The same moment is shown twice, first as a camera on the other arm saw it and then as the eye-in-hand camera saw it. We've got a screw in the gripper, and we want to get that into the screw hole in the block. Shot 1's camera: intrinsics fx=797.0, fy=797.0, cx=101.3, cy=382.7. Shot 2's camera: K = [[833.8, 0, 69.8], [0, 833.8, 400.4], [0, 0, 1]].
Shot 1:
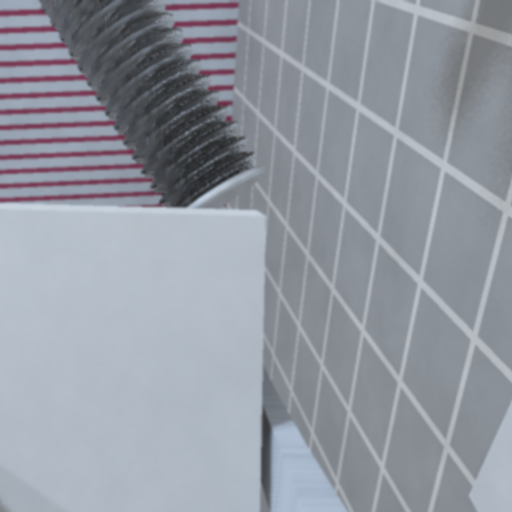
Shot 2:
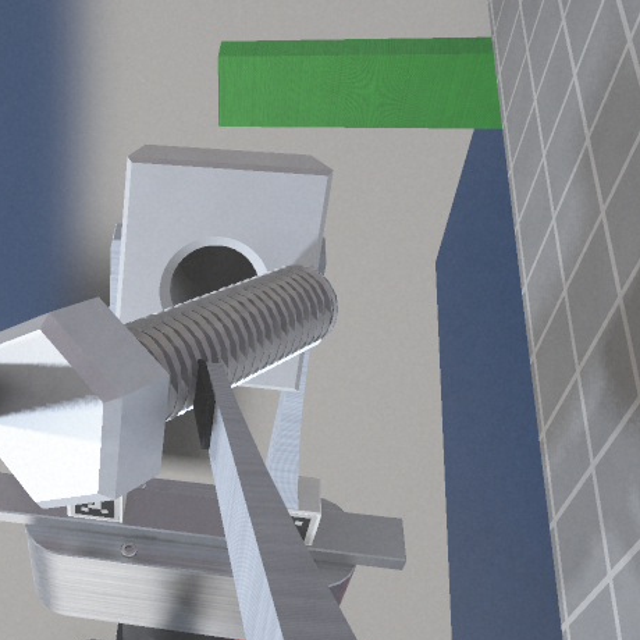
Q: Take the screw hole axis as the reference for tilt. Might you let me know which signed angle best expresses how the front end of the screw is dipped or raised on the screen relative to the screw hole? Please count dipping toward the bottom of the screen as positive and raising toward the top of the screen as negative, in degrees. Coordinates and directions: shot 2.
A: -2°
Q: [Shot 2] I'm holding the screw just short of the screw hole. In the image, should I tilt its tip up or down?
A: Down
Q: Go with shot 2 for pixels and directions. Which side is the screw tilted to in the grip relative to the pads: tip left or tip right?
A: Right
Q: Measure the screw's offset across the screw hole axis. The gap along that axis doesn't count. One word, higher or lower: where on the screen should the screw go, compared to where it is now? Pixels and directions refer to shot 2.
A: higher
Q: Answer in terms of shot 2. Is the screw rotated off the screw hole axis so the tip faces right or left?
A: Right
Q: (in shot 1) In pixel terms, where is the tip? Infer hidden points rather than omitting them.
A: (220, 201)
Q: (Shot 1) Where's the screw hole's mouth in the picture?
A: (111, 241)
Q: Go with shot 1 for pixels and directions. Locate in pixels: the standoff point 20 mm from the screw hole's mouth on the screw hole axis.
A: (115, 107)
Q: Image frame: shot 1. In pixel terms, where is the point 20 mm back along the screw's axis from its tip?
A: (150, 85)
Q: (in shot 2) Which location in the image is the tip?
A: (300, 305)
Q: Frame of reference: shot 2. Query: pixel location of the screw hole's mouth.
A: (214, 291)
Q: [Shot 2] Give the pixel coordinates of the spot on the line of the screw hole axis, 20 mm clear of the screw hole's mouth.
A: (213, 316)
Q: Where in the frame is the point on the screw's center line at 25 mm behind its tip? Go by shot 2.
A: (226, 337)
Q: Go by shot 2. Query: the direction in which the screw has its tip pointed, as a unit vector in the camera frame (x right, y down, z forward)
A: [0.68, -0.29, 0.67]
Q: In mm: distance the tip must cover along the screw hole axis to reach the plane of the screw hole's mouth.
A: 6 mm
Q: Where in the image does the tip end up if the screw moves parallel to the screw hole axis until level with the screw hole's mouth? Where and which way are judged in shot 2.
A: (297, 297)
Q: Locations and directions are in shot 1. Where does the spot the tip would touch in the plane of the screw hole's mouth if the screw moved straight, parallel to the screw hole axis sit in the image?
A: (219, 244)
